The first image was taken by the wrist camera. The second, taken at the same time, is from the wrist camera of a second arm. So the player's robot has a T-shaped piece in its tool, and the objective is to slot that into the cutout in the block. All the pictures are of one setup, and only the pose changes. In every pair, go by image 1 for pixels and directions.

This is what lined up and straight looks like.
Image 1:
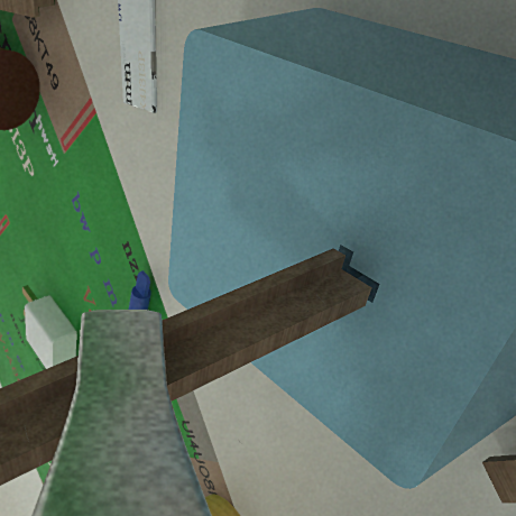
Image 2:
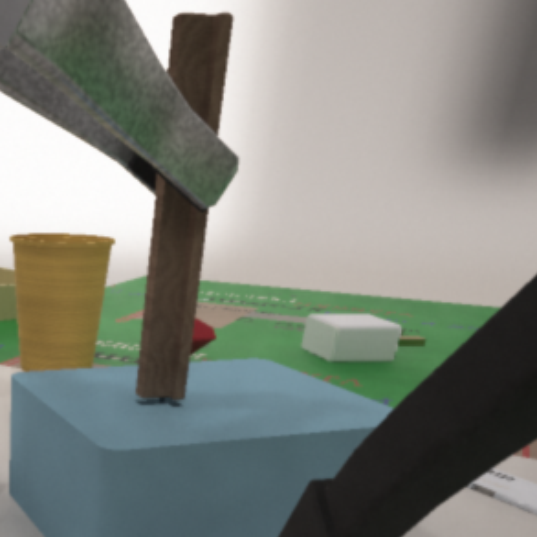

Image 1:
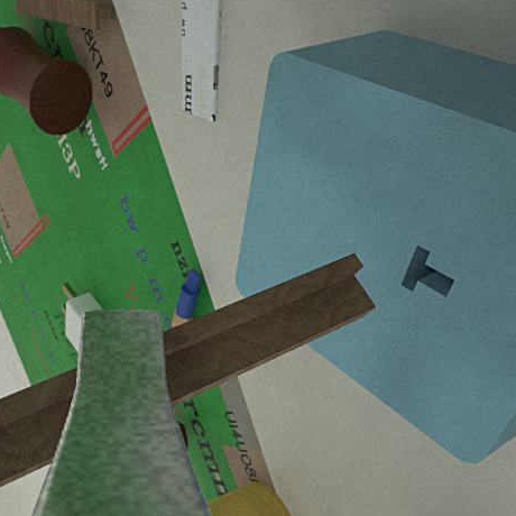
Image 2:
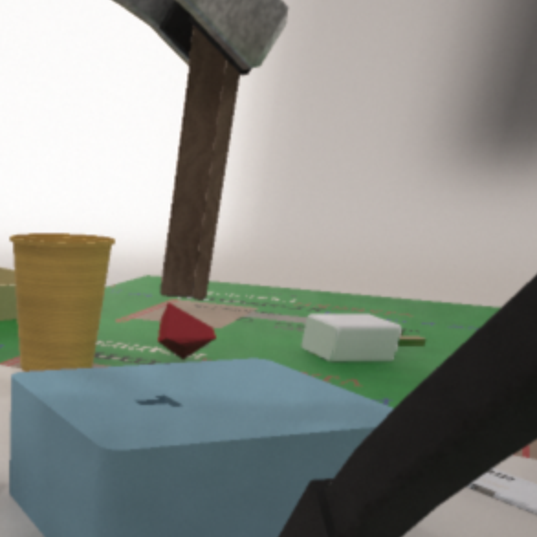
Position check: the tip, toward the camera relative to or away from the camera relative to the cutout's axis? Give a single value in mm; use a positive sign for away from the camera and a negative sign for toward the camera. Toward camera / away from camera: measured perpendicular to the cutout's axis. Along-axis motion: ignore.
-6.8
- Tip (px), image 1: (356, 288)

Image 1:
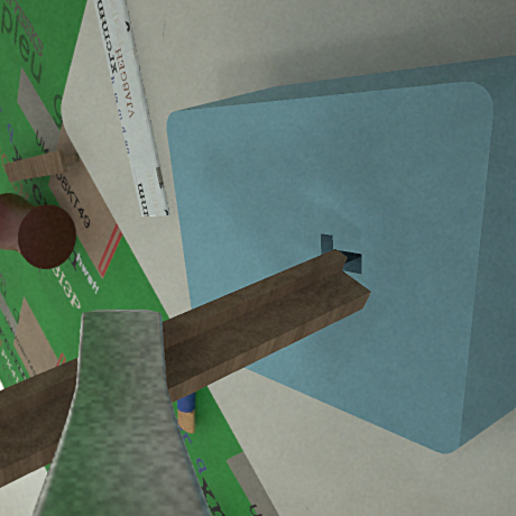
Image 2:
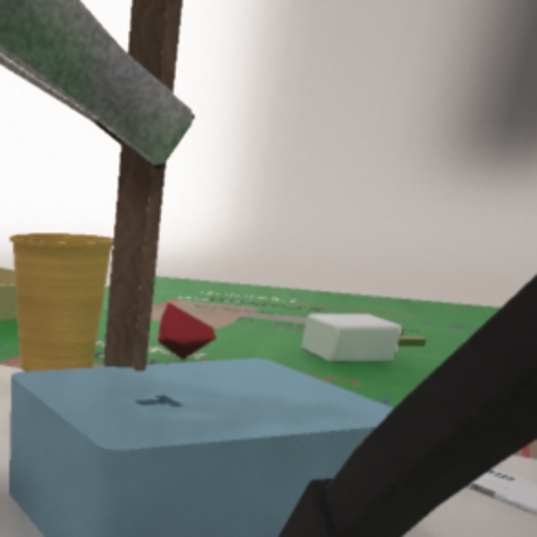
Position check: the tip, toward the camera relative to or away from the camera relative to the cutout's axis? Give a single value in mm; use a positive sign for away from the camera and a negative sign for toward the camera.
-9.1
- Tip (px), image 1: (348, 283)
